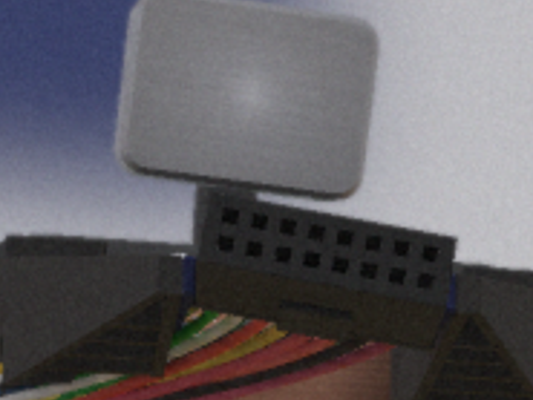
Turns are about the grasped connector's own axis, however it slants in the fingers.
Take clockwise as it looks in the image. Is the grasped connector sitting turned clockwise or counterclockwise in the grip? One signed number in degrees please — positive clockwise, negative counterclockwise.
8.8
